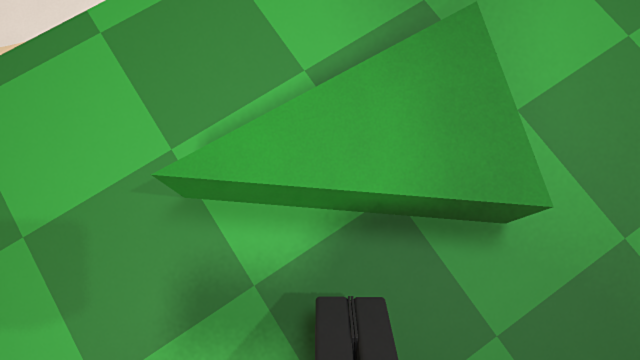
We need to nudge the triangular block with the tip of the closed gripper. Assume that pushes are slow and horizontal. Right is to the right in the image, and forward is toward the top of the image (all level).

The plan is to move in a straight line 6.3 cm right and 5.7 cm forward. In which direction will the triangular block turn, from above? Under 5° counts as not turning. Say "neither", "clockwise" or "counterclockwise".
counterclockwise

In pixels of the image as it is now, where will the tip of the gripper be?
(536, 137)

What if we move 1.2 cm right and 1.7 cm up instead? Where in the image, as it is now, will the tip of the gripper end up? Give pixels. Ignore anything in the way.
(402, 319)

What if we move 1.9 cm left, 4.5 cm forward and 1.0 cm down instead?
(289, 176)
